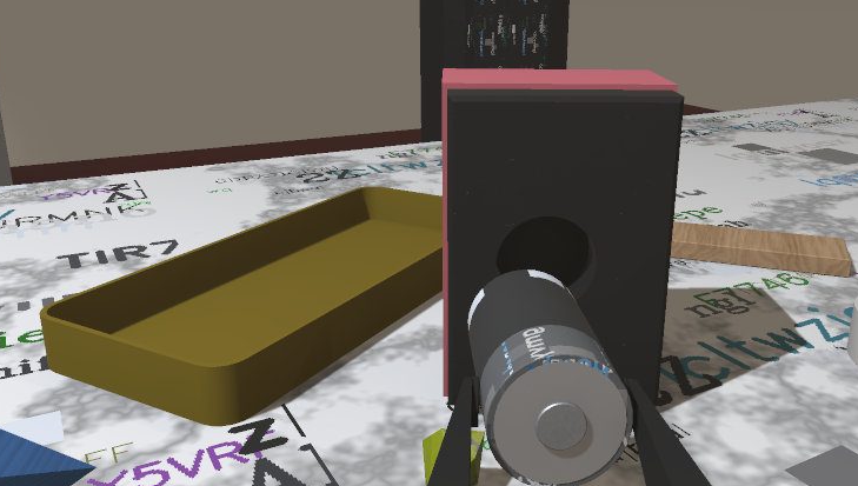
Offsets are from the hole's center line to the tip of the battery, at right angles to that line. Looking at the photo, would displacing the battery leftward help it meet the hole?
No
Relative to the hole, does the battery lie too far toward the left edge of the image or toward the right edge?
It lies too far toward the left edge.
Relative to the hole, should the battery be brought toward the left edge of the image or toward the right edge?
It should be brought toward the right edge.
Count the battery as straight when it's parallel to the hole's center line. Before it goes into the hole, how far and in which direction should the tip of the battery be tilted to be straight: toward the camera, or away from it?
2° toward the camera
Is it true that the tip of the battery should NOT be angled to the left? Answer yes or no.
yes
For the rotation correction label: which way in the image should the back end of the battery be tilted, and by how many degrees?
Left, 3°
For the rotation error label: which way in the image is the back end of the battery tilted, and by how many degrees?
Right, 3°
